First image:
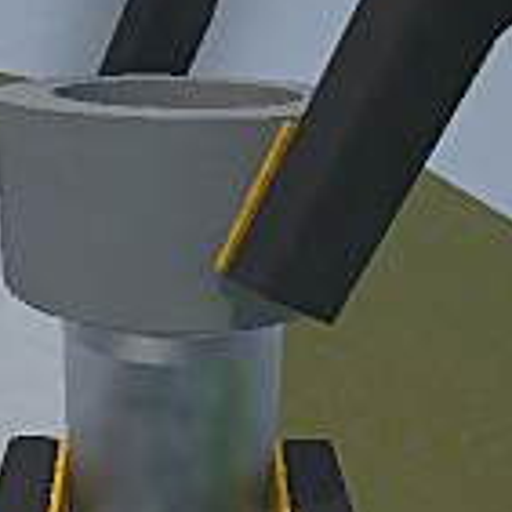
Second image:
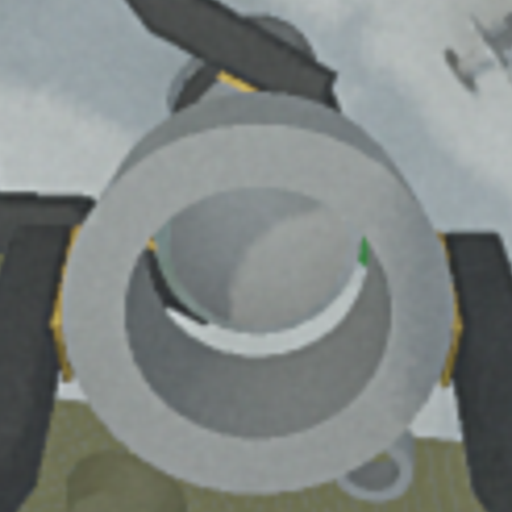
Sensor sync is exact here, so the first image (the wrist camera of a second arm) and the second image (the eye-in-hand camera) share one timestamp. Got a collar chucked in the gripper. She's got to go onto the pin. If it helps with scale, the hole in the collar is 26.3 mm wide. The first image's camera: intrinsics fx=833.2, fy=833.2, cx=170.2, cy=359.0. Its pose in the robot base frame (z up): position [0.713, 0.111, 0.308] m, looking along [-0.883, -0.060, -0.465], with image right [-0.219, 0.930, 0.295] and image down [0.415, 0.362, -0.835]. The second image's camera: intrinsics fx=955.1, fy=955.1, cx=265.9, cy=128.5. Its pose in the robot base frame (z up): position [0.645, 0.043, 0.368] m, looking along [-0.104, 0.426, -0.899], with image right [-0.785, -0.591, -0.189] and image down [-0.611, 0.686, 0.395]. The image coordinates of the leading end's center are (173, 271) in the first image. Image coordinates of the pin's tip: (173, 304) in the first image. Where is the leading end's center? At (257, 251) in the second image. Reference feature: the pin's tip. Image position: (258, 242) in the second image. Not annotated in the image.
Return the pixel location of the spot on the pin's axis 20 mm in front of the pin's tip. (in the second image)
(259, 303)
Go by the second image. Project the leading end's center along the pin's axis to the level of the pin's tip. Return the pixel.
(257, 241)
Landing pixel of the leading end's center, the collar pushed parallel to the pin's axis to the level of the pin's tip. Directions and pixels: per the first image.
(173, 304)
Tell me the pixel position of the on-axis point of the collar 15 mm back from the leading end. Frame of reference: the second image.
(258, 298)
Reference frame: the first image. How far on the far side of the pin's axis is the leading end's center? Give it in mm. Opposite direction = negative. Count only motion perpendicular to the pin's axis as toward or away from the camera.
-0.1
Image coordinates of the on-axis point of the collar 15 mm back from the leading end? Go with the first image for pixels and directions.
(176, 137)
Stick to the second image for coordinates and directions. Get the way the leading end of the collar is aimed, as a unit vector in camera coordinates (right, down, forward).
[-0.01, -0.20, 0.98]
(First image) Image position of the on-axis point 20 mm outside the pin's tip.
(177, 127)
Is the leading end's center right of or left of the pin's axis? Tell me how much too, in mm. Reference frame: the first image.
0.0 mm
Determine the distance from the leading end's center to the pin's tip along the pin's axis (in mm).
3.9 mm
